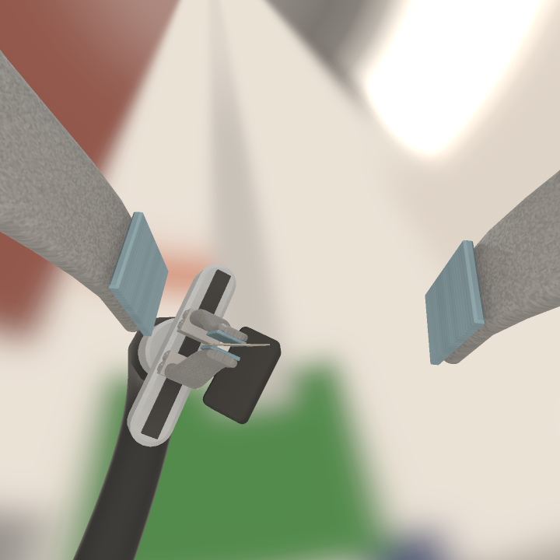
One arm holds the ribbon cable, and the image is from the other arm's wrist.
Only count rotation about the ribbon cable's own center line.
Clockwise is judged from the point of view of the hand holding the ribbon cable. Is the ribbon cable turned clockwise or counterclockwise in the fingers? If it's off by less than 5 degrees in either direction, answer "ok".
Clockwise
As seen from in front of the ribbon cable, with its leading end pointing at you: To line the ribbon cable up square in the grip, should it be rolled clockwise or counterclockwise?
Clockwise
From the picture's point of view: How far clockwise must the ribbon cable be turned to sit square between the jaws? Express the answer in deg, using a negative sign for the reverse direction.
22.7
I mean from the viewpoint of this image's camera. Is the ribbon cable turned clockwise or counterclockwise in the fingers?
Counterclockwise
